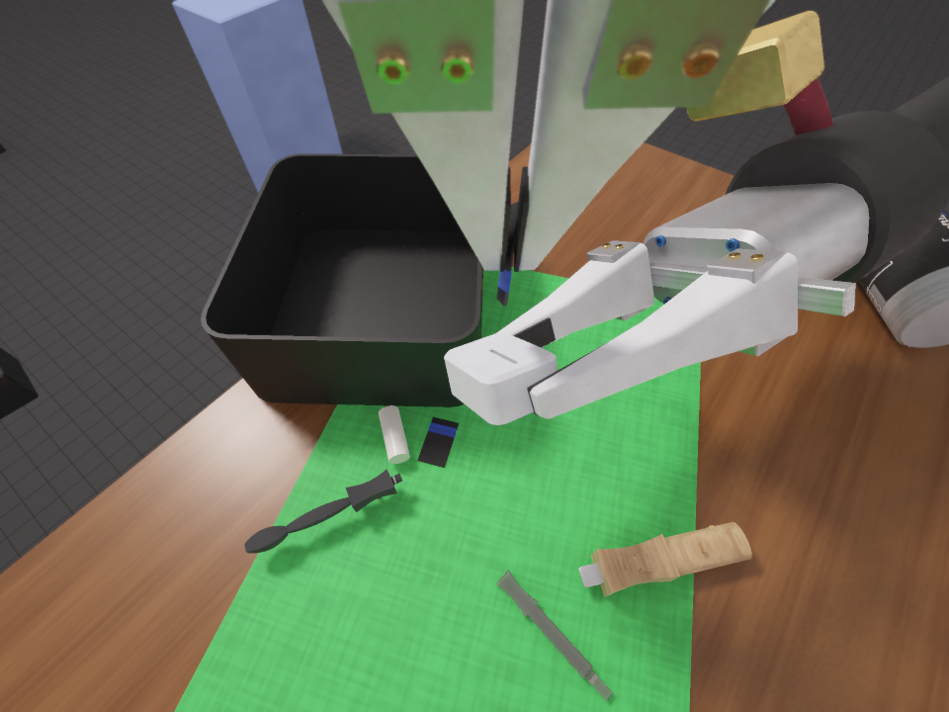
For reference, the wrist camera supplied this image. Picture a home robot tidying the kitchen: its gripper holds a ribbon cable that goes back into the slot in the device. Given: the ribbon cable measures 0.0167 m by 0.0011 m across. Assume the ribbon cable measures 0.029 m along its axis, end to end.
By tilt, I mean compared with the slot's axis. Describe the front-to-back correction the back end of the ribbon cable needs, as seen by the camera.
Leaning toward the camera

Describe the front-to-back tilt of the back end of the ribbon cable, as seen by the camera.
Leaning away from the camera

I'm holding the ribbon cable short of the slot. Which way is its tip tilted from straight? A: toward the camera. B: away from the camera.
A

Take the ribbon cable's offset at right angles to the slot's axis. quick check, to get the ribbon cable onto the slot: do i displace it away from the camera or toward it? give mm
away from the camera, 4.8 mm

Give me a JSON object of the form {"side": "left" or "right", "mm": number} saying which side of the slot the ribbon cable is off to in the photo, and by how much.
{"side": "right", "mm": 2.2}

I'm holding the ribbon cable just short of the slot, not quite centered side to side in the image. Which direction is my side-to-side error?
Rightward.

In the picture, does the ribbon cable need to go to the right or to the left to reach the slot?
It needs to go to the left.

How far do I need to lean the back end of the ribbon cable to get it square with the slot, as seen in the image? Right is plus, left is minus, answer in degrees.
-17°

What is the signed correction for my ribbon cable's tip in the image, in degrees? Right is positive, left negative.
17°

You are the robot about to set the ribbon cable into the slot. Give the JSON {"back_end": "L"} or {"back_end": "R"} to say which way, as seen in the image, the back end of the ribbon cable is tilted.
{"back_end": "R"}
